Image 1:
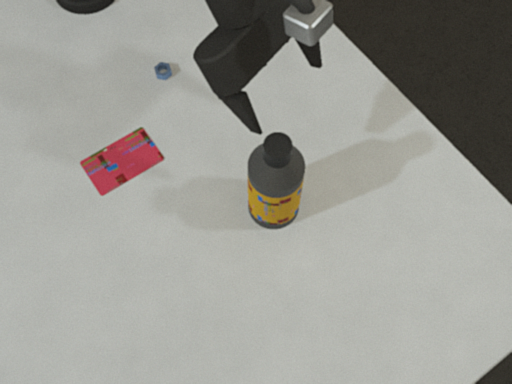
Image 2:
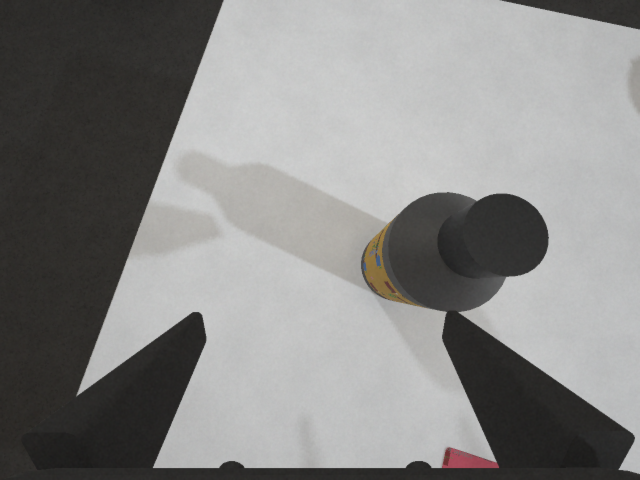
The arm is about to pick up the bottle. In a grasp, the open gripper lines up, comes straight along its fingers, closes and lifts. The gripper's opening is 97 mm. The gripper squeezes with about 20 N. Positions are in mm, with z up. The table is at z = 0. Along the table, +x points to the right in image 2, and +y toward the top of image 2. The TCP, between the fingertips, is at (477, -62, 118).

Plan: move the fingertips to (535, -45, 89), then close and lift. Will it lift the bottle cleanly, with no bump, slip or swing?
Yes

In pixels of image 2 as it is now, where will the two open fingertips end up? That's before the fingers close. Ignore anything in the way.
(343, 283) and (532, 282)

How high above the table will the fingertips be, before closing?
89 mm

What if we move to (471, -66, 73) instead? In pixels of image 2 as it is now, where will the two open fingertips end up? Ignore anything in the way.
(227, 321) and (400, 320)

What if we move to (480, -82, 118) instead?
(211, 377) and (457, 376)

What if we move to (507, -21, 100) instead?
(286, 234) and (485, 232)

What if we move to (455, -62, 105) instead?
(169, 322) and (384, 321)
